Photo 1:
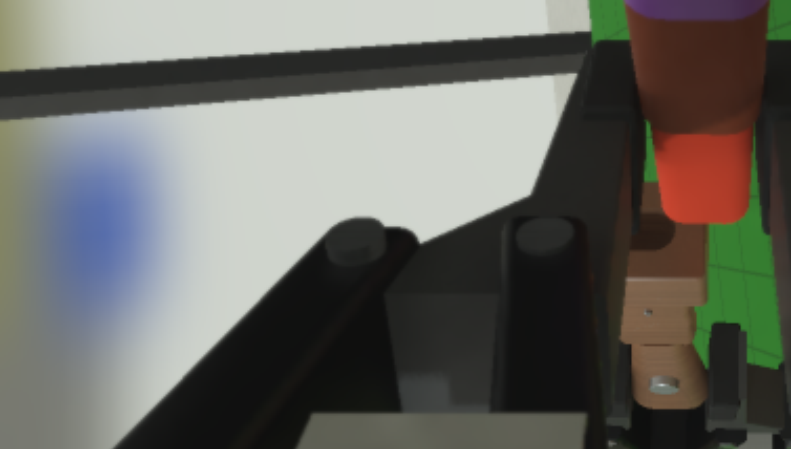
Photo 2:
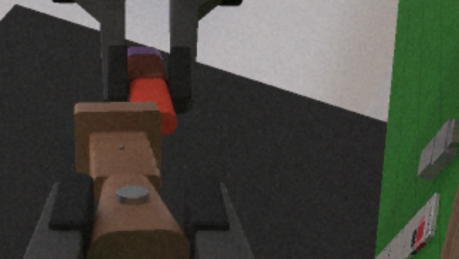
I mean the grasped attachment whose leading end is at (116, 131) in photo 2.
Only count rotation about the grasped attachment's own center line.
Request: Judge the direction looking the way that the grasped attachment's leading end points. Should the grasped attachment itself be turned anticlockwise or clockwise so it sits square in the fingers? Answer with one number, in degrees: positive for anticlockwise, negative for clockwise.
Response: 0

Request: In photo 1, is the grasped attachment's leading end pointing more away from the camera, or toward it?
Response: Toward
